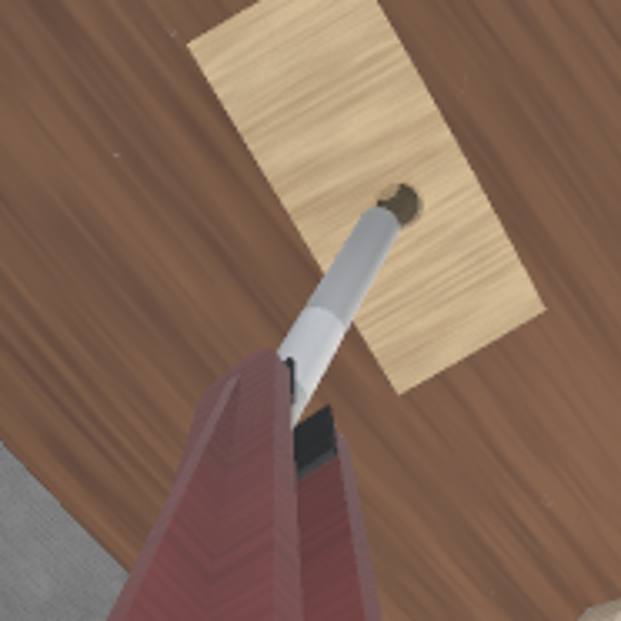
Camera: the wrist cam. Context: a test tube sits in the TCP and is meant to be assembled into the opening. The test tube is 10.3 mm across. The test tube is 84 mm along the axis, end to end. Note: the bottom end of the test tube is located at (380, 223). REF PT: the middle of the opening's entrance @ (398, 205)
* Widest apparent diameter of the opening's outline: 43 px
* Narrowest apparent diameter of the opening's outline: 42 px
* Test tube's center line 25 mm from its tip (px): (347, 280)
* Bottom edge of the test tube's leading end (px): (382, 239)
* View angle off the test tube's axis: 37°
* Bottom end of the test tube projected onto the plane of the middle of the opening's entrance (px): (379, 220)

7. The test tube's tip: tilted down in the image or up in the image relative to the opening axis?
Up

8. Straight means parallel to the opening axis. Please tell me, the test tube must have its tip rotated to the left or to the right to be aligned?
To the left.

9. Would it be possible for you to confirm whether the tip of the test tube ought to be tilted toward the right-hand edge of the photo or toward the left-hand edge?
It ought to be tilted toward the left-hand edge.

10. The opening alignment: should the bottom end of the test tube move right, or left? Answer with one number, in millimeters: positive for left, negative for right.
-4.9

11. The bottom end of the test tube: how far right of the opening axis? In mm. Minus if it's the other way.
-4.9

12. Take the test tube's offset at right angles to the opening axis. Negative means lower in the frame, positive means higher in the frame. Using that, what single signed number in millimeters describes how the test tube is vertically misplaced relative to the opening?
-3.8 mm

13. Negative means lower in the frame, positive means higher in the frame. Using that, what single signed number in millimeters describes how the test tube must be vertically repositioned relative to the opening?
+3.8 mm
